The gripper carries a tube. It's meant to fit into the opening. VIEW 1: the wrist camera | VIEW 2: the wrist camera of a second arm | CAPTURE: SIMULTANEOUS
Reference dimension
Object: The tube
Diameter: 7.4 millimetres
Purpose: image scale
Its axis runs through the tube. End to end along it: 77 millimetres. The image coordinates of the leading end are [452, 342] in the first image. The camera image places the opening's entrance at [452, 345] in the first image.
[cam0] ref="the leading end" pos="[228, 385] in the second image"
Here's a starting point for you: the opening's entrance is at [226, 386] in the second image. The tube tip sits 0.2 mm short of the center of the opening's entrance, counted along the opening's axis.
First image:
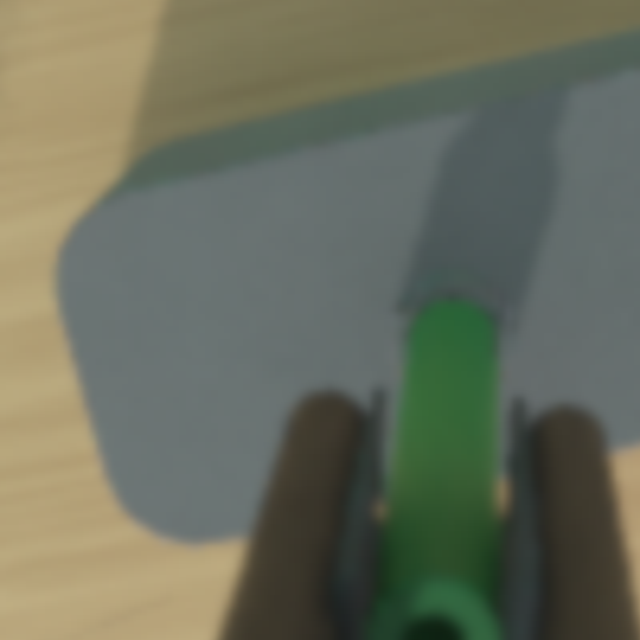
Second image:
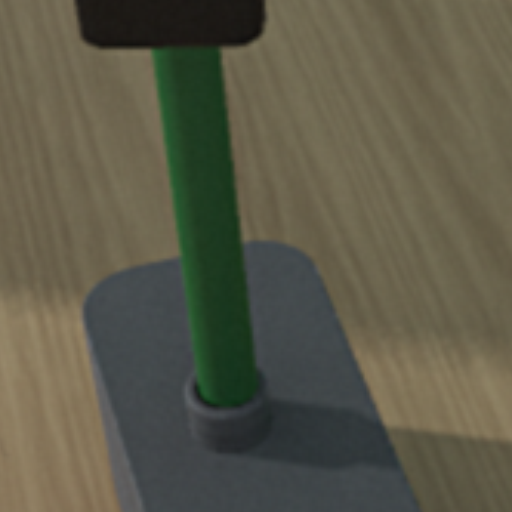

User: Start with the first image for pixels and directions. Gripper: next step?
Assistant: It's lined up and straight, so guide it straight in.
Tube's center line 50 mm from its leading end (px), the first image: [442, 505]
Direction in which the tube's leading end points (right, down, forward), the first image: [-0.04, -0.22, 0.97]
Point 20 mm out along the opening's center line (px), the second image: [210, 266]
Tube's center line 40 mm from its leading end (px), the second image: [196, 130]
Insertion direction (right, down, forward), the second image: [0.01, 0.66, 0.75]
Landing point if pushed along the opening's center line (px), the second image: [228, 386]
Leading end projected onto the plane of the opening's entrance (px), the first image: [452, 342]
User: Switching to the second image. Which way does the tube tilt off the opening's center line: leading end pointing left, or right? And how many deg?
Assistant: 0 deg
